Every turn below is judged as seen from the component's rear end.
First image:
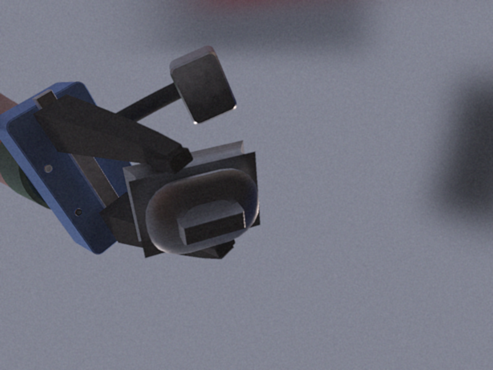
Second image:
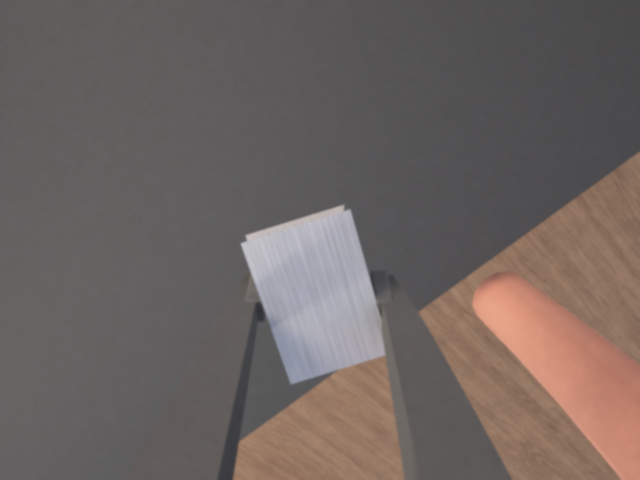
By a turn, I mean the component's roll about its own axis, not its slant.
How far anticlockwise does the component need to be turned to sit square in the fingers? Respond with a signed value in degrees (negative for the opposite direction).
-17
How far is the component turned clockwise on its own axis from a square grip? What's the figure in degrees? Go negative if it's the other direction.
-17
